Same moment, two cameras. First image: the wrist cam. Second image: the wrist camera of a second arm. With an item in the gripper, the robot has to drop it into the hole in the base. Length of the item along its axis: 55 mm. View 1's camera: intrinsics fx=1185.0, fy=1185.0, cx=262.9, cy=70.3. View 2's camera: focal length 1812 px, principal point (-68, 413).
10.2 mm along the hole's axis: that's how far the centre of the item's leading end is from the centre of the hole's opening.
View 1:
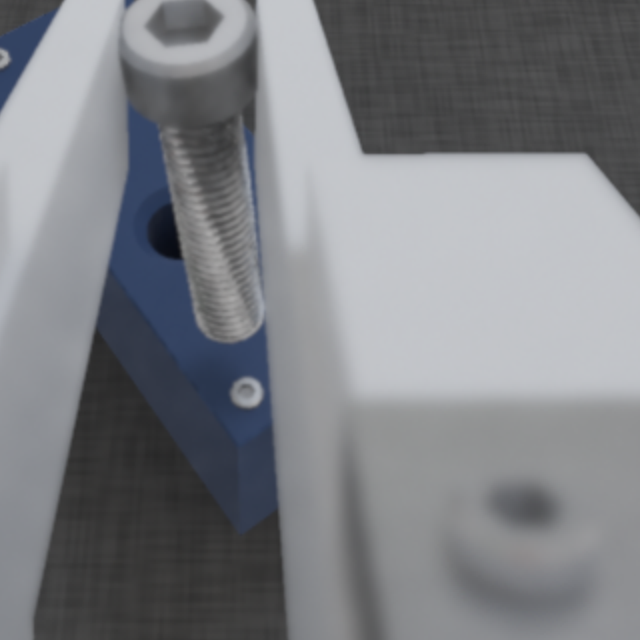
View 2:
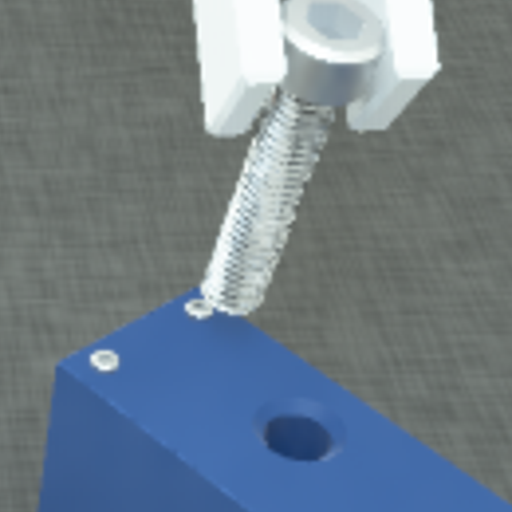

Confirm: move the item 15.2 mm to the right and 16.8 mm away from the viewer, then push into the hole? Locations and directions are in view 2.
No. That move goes the wrong way. Tilt the item's tail end 7° to the left and 6° away from the viewer, pivoting on its lower end. Shift the item 15.2 mm to the right and 16.8 mm toward the viewer. Then slide it straight in.
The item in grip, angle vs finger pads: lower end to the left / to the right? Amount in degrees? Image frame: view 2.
5° left
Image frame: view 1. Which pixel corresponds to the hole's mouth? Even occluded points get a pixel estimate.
(179, 223)
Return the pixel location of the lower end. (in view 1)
(230, 314)
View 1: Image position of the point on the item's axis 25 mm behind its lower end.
(212, 199)
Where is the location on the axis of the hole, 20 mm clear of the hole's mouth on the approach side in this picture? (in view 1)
(173, 151)
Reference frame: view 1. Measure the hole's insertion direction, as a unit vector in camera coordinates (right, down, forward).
[0.00, 0.62, 0.78]
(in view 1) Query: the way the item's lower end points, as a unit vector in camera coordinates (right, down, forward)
[0.07, 0.72, 0.69]
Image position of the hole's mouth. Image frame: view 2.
(300, 428)
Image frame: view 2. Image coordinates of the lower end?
(230, 293)
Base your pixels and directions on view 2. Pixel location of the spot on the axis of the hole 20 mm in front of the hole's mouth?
(324, 331)
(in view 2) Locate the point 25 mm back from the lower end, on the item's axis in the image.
(274, 179)
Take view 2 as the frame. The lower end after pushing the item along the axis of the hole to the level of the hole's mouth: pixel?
(220, 342)
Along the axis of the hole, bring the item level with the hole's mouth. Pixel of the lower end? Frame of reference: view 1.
(231, 346)
